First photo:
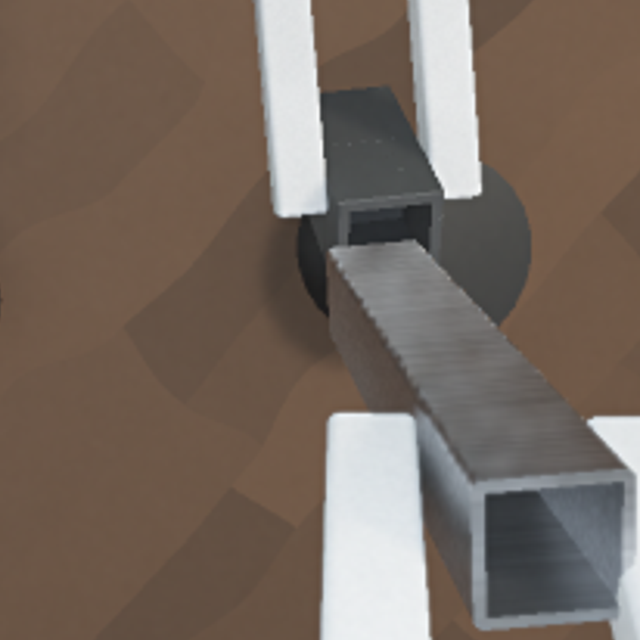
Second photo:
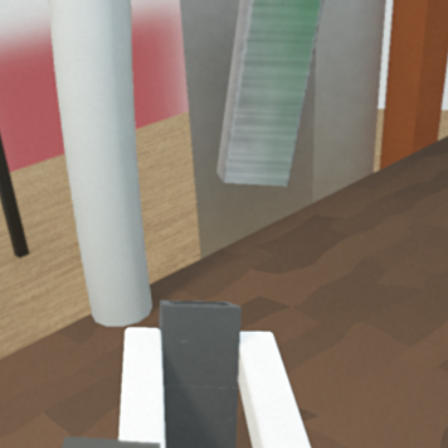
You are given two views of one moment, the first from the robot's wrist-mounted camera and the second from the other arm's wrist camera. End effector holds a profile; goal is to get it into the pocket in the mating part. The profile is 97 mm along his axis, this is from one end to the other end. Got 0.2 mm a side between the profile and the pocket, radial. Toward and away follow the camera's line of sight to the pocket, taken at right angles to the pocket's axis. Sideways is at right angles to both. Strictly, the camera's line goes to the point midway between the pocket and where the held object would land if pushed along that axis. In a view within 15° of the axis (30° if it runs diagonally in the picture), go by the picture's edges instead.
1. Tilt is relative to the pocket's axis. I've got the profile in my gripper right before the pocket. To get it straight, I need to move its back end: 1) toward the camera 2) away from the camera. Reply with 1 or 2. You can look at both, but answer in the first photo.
2

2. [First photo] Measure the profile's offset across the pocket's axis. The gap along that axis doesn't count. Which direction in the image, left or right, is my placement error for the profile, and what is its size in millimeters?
Left, 5.4 mm

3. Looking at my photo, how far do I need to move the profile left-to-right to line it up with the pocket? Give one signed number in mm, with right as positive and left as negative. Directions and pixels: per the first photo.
+5.4 mm

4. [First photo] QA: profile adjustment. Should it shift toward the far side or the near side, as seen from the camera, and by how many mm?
Far side, 15.4 mm

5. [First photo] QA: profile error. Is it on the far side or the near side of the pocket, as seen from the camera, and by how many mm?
Near side, 15.4 mm
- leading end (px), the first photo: (374, 289)
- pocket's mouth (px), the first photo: (389, 243)
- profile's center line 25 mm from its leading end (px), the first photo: (403, 332)
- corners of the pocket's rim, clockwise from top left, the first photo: (349, 212), (432, 202), (428, 272), (347, 281)
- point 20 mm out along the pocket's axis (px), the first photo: (416, 304)
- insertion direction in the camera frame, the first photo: [-0.09, -0.60, 0.80]
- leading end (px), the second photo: (250, 178)
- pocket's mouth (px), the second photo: (197, 302)
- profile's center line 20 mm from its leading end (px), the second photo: (265, 90)
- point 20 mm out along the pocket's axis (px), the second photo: (200, 229)
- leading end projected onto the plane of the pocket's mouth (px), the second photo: (245, 306)
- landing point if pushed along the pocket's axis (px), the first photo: (334, 190)

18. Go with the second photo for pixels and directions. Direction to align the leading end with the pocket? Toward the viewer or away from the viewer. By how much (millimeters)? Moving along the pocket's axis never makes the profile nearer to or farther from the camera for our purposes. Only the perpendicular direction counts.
10.9 mm away

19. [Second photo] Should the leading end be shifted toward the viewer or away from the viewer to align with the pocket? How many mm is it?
10.9 mm away

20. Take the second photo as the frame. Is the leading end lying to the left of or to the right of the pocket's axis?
right

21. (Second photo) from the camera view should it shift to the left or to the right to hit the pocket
to the left
